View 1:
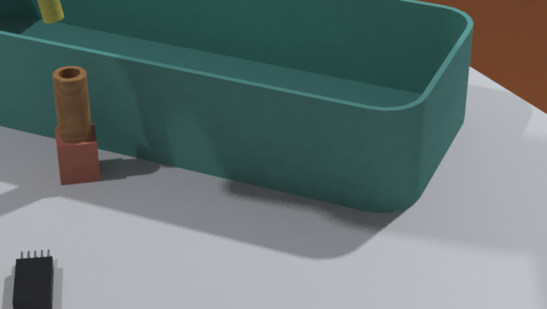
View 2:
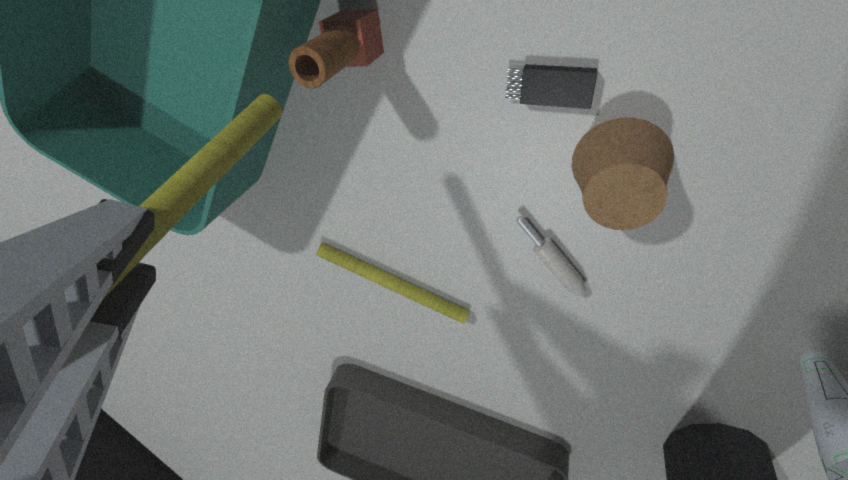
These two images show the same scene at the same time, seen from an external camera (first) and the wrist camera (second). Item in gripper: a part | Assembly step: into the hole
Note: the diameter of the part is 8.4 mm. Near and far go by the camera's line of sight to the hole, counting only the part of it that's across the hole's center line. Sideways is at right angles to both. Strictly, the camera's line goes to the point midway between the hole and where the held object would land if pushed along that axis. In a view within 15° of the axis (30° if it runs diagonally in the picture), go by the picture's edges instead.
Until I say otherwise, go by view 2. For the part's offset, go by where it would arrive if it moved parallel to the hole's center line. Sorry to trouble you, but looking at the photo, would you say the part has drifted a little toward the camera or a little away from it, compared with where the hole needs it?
away

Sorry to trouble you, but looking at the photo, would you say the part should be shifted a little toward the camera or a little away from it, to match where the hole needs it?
toward

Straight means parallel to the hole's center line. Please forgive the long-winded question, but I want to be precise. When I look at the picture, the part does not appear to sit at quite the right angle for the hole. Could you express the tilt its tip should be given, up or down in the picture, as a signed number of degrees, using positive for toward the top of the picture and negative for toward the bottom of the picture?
-6°

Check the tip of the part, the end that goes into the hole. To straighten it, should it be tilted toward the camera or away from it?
Away from it

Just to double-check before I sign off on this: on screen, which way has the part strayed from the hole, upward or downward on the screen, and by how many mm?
Downward, 3 mm

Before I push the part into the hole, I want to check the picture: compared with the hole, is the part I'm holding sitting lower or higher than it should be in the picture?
lower
